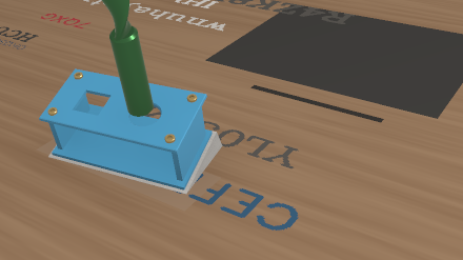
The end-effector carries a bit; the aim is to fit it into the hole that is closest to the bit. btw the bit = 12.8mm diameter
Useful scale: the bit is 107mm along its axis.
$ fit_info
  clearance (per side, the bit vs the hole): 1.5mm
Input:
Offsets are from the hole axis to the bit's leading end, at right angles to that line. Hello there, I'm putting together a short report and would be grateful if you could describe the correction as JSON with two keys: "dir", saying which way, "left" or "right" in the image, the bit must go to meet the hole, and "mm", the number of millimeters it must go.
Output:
{"dir": "right", "mm": 1}
